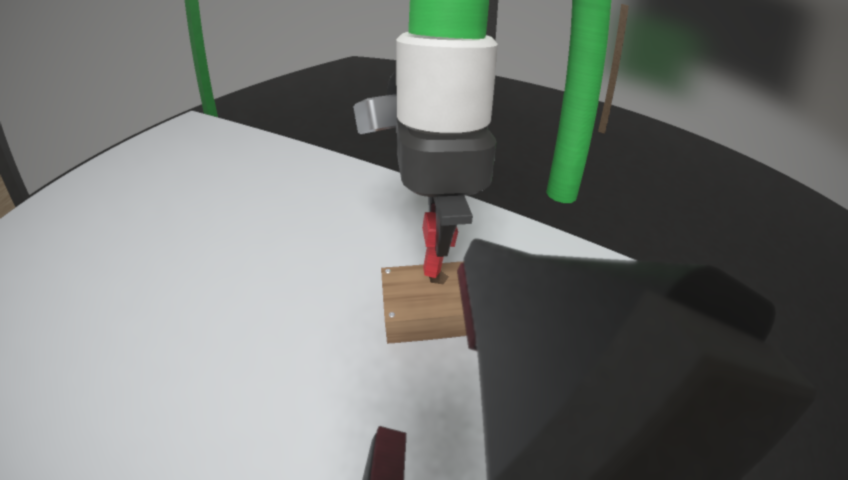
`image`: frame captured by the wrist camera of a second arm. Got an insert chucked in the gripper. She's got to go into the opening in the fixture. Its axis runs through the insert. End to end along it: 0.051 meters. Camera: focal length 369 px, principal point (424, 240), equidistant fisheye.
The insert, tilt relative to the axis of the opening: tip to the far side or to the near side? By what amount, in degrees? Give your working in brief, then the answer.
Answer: Tip at (431, 272)
20 mm back along its center line: (434, 253)
If it were straight, that would be at (431, 252)
The difference has a component of 0.7 px to the near side
At about 0.87 px/mm, that's 0.7 / 0.87 = 0.8 mm
Its back end leans asin(0.8 / 20) = 2° that way, so its tip points to the far side
Answer: far side, 2°

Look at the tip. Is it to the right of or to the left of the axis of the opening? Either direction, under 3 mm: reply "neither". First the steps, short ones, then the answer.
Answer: Tip at (431, 272), opening at (438, 277)
Gap along the axis ≈ 5.5 mm
Pushed straight in, it lands at (430, 277)
Its miss has a component of 7.3 px left
Scale that way ≈ 1.27 px/mm
Offset = 7.3 / 1.27 = 5.7 mm
Answer: left

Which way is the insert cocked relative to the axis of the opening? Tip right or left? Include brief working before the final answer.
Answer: Tip at (431, 272)
20 mm back along its center line: (434, 253)
If it were straight, that would be at (431, 252)
The difference has a component of 3.0 px right
At about 1.35 px/mm, that's 3.0 / 1.35 = 2.2 mm
Its back end leans asin(2.2 / 20) = 6° that way, so its tip points left
Answer: left

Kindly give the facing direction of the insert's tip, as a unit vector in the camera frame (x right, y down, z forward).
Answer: [-0.12, 0.75, 0.65]

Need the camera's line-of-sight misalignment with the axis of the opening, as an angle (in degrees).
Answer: 46°

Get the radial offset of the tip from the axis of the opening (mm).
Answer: 5.8 mm
